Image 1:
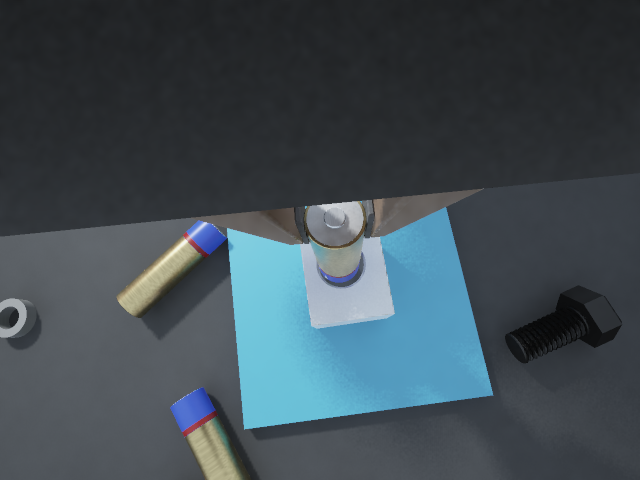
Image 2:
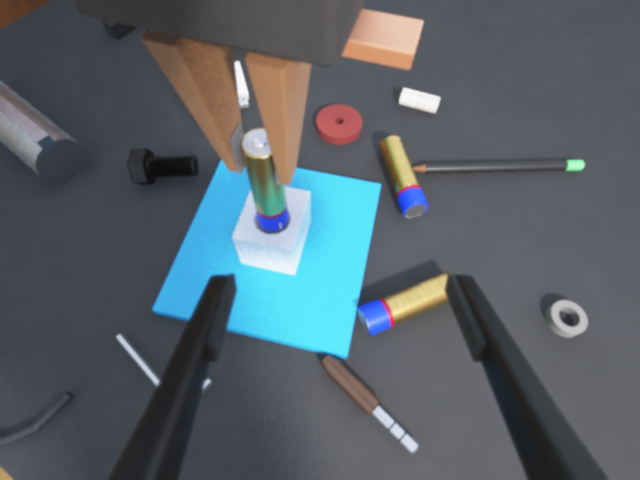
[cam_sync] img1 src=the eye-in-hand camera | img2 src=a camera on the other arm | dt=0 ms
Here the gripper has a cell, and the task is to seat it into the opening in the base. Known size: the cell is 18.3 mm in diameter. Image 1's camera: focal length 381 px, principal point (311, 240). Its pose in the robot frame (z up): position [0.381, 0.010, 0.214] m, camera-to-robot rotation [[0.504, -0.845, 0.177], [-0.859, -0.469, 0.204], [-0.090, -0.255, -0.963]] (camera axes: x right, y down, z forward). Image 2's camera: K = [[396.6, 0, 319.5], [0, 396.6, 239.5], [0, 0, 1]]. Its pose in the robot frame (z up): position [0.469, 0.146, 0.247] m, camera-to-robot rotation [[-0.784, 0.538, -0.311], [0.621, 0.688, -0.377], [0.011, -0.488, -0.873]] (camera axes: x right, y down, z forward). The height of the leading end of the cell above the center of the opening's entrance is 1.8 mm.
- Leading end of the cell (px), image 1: (338, 262)
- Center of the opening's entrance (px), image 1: (340, 264)
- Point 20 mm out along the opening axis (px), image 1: (340, 254)
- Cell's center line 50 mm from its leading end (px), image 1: (336, 232)
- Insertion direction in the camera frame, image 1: [0.09, 0.25, 0.96]
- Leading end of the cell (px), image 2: (273, 217)
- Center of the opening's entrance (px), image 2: (272, 218)
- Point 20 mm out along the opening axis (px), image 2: (269, 199)
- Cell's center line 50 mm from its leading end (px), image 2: (263, 163)
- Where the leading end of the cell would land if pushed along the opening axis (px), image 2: (273, 219)
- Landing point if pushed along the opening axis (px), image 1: (339, 263)
